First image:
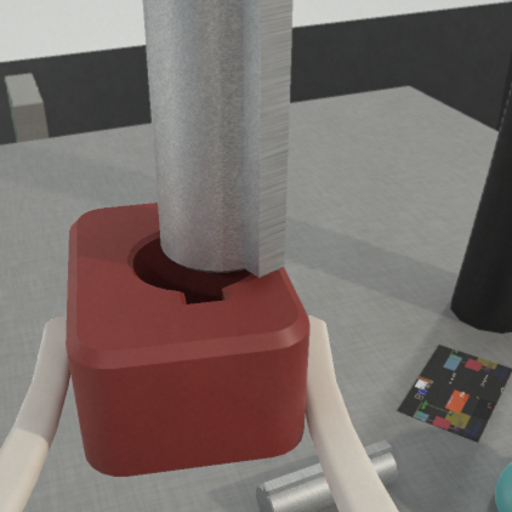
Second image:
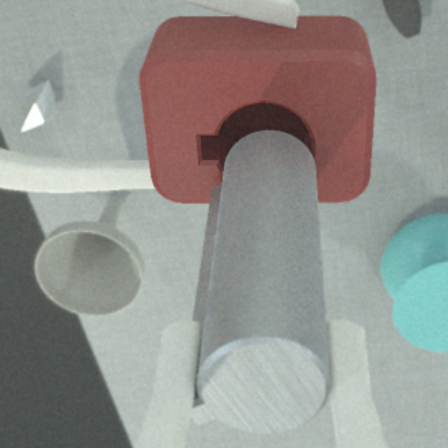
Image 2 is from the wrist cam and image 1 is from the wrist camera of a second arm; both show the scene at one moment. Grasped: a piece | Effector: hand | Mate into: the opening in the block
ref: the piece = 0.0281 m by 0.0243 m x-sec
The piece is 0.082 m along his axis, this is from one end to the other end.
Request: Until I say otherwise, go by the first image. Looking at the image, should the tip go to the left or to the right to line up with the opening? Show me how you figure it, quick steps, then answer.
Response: Tip at (220, 244), opening at (194, 255)
Gap along the axis ≈ 1.1 mm
Pushed straight in, it lands at (220, 249)
Its miss has a component of 26.6 px to the right
Scale that way ≈ 4.89 px/mm
Offset = 26.6 / 4.89 = 5.4 mm
=> left

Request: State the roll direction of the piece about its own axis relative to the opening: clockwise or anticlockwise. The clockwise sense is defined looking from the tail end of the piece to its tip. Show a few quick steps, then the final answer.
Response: Across its tip, its midline runs from (175, 261) to (261, 228)
Matched to the opening, that would run from (166, 249) to (273, 238)
So it's rolled about 28° anticlockwise
=> anticlockwise

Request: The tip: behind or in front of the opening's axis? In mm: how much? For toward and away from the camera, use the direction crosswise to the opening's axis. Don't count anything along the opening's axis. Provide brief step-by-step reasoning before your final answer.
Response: The first image: tip at (220, 244), opening at (194, 255)
The second image: tip at (270, 170), opening at (263, 149)
Let g be the gap along the axis, d the offset away from the first image's camera, and s the offset to the right in the first image
s ≈ 5.4 mm
In the first image it looks 2.0 mm out along the axis: 0.87 g + 0.5 d - 0.01 s = 2.0
In the second image it looks 1.9 mm across the axis (right is positive): 1.0 d - 0.07 s = 1.9
Solving: g = 1.1 mm, d = 2.3 mm
=> behind, 2.3 mm

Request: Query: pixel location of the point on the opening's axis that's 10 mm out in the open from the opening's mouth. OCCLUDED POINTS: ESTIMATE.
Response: (191, 211)

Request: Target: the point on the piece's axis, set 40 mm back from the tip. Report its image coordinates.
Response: (215, 43)

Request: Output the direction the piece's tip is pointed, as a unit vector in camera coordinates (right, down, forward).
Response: [0.04, 0.85, 0.53]

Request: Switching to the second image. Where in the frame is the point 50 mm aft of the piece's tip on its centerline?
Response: (266, 284)

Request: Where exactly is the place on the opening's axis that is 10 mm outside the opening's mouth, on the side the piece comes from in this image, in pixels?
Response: (263, 167)

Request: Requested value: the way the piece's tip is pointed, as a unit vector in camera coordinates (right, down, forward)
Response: [-0.01, -0.60, 0.80]

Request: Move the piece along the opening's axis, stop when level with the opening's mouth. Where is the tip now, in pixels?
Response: (270, 168)
